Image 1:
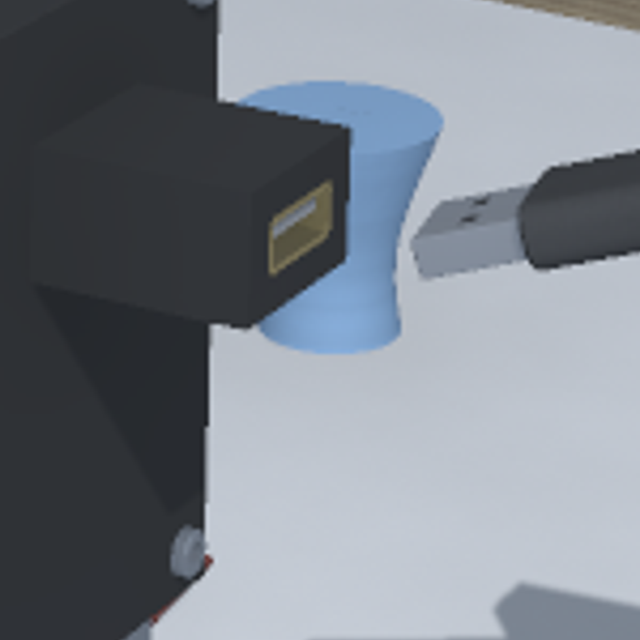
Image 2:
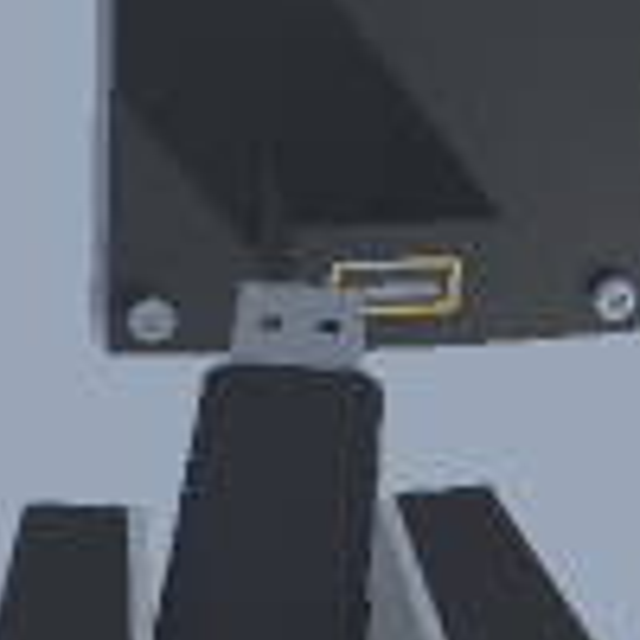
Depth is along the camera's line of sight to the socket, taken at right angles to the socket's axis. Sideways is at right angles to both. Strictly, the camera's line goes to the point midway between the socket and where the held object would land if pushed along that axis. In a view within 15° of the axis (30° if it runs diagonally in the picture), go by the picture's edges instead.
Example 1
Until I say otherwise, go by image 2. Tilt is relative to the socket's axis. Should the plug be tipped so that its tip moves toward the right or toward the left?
Its tip should move toward the left.
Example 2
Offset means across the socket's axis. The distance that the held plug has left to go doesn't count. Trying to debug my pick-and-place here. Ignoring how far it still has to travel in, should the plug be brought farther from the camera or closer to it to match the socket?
Farther
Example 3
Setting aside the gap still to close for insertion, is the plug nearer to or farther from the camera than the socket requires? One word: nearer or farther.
nearer
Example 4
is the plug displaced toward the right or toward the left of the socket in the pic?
toward the left
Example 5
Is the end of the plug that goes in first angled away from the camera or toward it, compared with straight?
toward
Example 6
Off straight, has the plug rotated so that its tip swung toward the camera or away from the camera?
Toward the camera
